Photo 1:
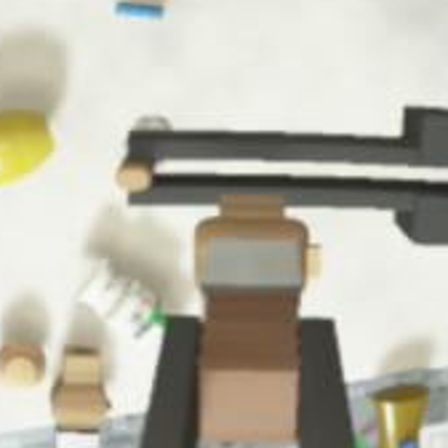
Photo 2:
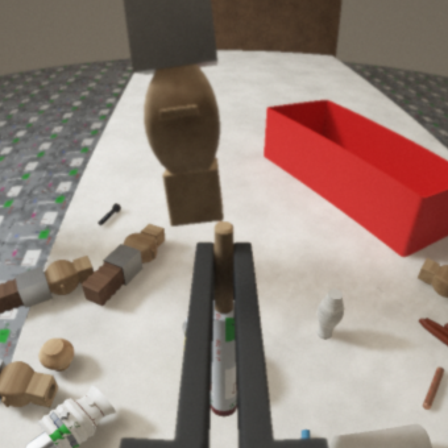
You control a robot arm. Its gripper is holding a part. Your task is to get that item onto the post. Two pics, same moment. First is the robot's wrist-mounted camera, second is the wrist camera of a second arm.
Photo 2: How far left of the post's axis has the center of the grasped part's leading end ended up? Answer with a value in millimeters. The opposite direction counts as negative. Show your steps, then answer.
Leading end at [198, 214], post at [224, 225]
Gap along the axis ≈ 18.1 mm
Pushed straight on, it lands at [199, 269]
Its miss has a component of 24.5 px left
Scale that way ≈ 2.9 px/mm
Offset = 24.5 / 2.9 = 8.4 mm
Answer: 8.4
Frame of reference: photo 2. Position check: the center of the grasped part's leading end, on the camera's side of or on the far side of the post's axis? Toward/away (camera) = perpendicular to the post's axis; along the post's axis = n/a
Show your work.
Photo 2: leading end at [198, 214], post at [224, 225]
Photo 1: leading end at [251, 218], post at [132, 178]
Let g be the gap along the axis, d the offset away from photo 2's camera, and s the offset to the right in photo 2
s ≈ -8.5 mm
In photo 2 it looks 3.3 mm out along the axis: 0.93 g + 0.37 d + 0.01 s = 3.3
In photo 1 it looks 36.1 mm across the axis (right is positive): -0.91 d - 0.41 s = 36.1
Solving: g = 17.9 mm, d = -35.8 mm
Answer: camera's side
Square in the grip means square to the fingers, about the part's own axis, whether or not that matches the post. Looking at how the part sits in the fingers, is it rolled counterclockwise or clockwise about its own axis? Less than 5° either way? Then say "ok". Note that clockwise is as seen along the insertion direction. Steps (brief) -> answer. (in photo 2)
Across its leading end, its midline runs from [172, 217] to [223, 211]
Square in the fingers, that would run from [172, 217] to [223, 211]
So it's rolled about 0°
Answer: ok
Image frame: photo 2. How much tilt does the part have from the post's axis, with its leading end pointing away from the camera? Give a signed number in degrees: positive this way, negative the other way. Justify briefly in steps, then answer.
If it were straight, the part would be seen about 70° from end-on
It's seen about 73° from end-on
Its back end leans 73 - 70 = 3° away from the camera, so its leading end points towards the camera
Answer: -3
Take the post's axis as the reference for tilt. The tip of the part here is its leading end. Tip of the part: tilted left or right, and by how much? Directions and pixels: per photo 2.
Right by 6°
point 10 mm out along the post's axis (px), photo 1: [129, 185]
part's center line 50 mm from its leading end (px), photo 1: [250, 293]
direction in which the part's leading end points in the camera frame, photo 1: [0.02, -0.53, 0.85]
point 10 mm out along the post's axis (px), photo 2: [224, 200]
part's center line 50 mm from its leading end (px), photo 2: [174, 38]
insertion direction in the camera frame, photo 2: [0.00, 0.87, 0.49]
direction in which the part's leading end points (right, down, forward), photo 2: [0.11, 0.89, 0.44]
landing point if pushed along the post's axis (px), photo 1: [249, 203]
